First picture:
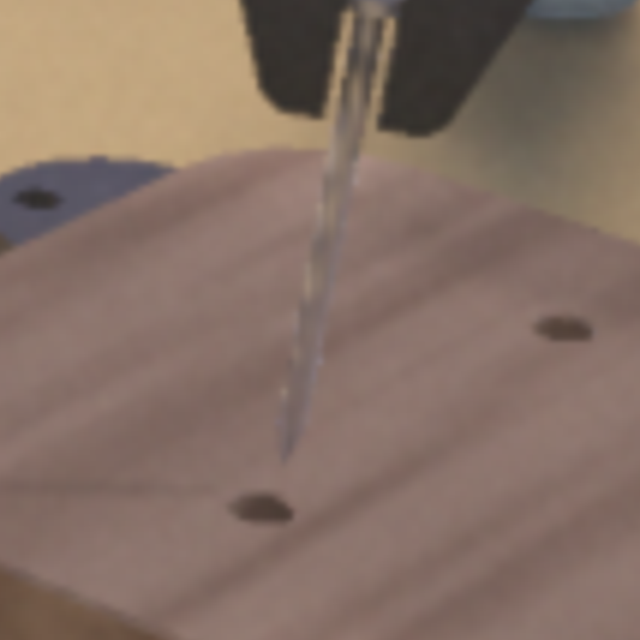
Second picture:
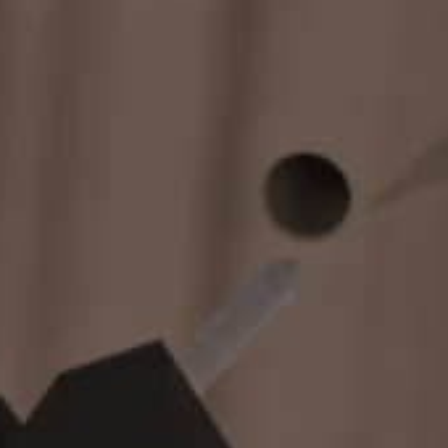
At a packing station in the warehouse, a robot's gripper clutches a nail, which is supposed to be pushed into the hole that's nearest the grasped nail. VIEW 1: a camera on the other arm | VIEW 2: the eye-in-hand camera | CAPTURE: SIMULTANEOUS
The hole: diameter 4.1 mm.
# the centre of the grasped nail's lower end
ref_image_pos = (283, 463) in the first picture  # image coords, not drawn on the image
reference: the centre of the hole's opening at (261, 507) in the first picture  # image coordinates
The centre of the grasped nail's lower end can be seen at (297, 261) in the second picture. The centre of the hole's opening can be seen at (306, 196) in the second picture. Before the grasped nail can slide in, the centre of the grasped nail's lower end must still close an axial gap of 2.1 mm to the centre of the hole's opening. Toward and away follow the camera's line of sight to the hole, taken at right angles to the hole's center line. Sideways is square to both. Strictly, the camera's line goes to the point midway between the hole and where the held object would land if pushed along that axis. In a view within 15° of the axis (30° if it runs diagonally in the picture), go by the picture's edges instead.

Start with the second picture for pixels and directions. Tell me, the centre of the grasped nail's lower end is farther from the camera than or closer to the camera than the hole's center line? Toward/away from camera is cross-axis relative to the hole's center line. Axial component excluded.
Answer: farther
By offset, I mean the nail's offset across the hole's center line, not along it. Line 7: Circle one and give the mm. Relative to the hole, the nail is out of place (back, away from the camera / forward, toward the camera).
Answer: Back, away from the camera, 2.1 mm
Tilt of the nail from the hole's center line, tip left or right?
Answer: right
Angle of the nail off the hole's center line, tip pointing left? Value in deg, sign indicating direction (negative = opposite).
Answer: -6
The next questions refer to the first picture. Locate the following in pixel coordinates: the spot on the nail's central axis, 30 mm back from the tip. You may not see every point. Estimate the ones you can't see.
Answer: (368, 26)
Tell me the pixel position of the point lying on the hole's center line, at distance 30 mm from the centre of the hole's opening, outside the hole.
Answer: (311, 48)
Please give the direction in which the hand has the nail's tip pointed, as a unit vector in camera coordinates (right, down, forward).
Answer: [-0.13, 0.84, 0.53]
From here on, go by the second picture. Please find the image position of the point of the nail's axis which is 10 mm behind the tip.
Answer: (225, 335)
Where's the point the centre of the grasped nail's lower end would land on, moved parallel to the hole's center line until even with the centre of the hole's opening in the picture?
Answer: (305, 246)
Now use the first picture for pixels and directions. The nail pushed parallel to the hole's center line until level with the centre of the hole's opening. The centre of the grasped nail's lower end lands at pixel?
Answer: (280, 493)
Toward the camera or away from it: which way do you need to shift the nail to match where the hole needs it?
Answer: Toward
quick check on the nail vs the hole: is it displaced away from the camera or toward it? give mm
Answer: away from the camera, 2.2 mm
